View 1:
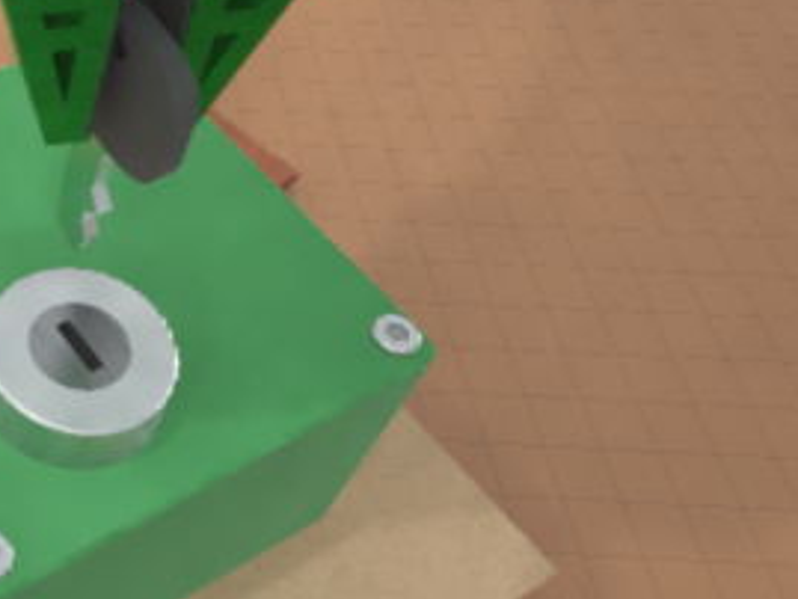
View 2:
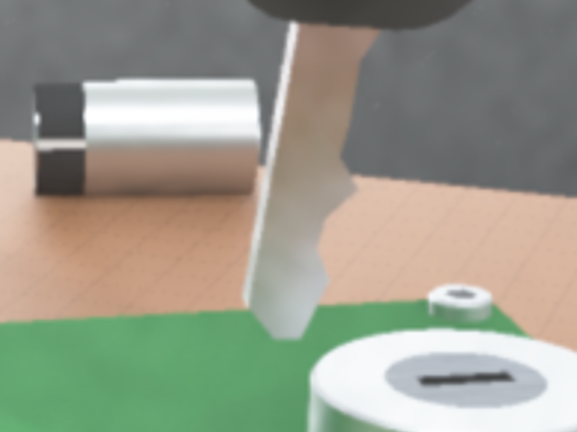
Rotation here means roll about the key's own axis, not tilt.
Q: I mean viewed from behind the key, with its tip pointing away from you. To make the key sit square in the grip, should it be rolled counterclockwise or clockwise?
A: clockwise

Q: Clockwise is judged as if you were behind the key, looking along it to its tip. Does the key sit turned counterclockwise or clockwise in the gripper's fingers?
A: counterclockwise
